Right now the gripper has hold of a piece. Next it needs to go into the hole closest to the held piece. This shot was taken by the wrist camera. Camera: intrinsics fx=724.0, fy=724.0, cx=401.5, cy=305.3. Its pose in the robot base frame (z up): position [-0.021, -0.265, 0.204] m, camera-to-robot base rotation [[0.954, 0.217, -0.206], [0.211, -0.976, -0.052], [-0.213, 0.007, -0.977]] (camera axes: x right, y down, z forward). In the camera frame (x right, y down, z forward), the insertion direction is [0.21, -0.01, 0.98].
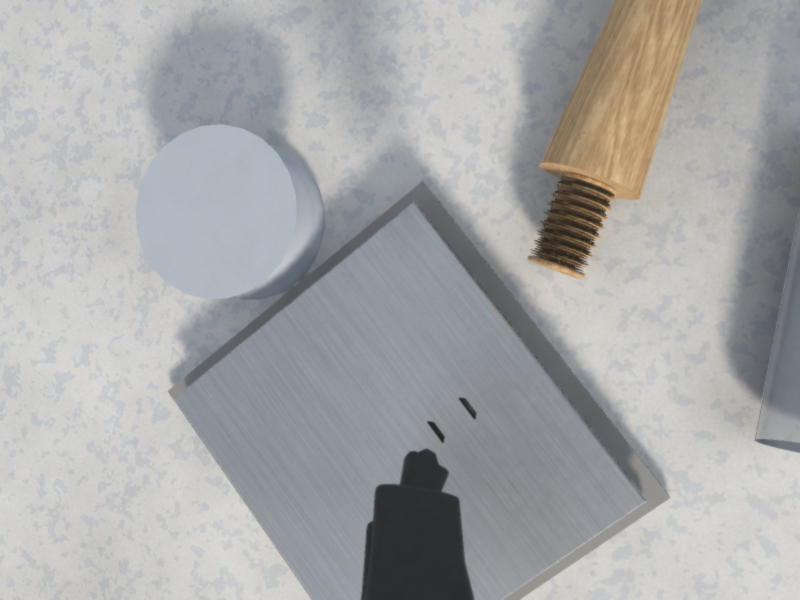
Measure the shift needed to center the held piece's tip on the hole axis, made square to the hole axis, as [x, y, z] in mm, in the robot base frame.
[-3.4, -1.5, 0.0]
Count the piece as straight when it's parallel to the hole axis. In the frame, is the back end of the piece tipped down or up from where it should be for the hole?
down
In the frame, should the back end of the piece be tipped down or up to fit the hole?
up
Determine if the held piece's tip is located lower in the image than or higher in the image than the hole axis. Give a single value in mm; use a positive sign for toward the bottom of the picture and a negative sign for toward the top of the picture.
-0.8
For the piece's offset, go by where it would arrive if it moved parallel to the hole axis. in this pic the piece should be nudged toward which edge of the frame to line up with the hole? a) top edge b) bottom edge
b
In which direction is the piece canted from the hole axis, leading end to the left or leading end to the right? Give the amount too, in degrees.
0°
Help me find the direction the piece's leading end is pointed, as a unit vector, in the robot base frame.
[-0.08, 0.39, -0.92]
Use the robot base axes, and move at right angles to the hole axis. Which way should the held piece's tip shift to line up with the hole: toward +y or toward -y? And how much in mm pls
-y, 1.5 mm
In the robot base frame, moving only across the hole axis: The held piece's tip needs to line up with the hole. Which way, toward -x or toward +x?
-x
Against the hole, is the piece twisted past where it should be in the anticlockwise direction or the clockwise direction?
anticlockwise
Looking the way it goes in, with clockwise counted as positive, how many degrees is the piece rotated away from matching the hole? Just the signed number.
-19
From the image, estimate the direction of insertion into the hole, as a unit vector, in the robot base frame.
[0.00, 0.00, -1.00]
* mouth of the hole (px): (436, 430)
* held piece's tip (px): (430, 451)
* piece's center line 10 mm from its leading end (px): (422, 478)
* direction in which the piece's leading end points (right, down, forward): [0.20, -0.40, 0.89]
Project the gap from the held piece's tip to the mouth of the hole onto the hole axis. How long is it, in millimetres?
Can't tell exactly when looking along the axis: about 18 to 39 mm. A side view would settle it.
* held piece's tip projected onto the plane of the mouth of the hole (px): (450, 428)
